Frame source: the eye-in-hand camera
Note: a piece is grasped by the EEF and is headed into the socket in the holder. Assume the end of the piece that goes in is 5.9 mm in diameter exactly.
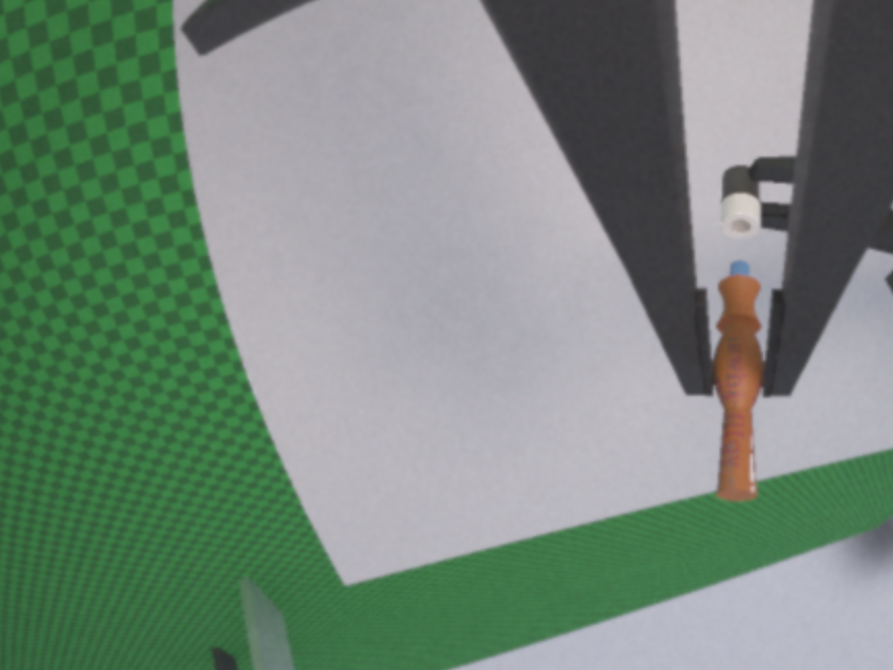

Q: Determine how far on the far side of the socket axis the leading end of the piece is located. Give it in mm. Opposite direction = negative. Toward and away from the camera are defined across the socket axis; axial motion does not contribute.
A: -5
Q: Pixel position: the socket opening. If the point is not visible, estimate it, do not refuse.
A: (740, 226)
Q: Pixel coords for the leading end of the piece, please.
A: (739, 265)
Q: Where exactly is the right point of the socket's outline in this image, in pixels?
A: (750, 226)
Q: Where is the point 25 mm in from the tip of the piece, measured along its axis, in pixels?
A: (738, 336)
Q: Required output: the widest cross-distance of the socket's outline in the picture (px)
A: 21
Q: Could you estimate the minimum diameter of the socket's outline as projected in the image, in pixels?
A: 13
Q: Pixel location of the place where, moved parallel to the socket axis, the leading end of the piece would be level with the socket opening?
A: (740, 216)
